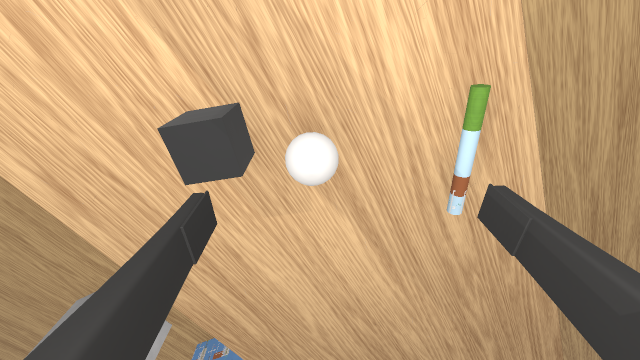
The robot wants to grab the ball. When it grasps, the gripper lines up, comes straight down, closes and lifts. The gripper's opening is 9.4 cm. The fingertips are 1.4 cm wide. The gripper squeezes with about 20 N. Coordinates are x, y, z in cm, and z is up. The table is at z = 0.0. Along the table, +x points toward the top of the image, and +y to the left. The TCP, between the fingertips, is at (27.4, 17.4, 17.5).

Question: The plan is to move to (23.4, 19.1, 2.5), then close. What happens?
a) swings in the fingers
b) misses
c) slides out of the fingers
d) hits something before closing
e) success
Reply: e

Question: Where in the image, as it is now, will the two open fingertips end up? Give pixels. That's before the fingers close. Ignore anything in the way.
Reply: (259, 148) and (359, 146)

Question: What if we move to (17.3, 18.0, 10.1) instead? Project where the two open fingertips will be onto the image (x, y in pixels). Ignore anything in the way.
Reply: (264, 256) and (382, 253)

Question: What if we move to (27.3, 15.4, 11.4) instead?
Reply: (287, 144) and (454, 140)
